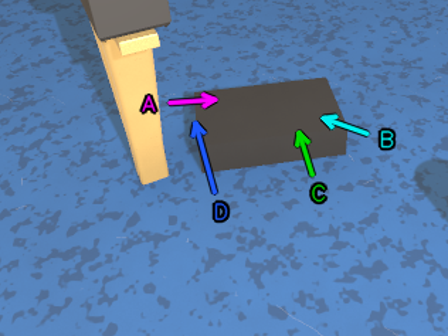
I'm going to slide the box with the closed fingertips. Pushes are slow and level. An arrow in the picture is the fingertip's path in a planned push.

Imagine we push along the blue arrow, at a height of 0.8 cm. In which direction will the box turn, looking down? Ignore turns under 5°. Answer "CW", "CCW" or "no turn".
CW
